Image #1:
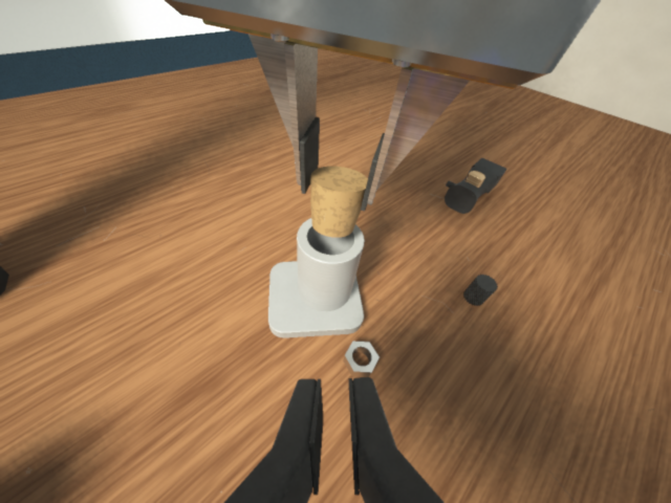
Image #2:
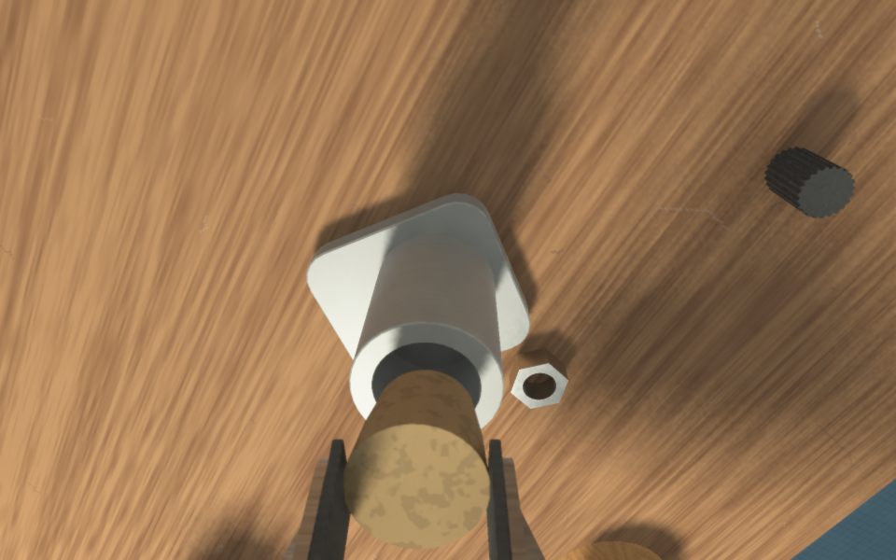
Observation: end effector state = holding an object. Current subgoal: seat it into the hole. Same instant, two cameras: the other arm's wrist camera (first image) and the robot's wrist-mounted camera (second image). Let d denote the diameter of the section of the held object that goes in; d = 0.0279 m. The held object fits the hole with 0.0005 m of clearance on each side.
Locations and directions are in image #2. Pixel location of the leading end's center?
(425, 414)
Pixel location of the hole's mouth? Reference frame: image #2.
(426, 388)
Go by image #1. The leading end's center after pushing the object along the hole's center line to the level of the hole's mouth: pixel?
(331, 236)
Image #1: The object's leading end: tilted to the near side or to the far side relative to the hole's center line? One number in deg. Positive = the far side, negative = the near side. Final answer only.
-10
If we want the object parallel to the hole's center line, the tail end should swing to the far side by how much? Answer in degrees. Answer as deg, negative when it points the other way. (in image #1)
-10
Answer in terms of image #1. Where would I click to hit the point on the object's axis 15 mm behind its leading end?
(336, 201)
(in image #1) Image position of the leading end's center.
(332, 224)
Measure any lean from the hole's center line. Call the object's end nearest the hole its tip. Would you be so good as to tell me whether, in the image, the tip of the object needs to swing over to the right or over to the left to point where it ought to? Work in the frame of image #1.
It needs to swing 2° over to the right.
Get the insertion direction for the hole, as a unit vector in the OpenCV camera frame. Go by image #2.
[0.03, -0.47, 0.88]
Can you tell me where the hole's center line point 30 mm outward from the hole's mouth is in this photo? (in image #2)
(418, 476)
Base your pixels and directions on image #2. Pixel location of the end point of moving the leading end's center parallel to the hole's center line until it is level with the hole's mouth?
(428, 388)
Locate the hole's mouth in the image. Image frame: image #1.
(330, 236)
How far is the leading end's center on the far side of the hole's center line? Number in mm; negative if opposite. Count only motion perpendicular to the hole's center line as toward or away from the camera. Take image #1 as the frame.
0
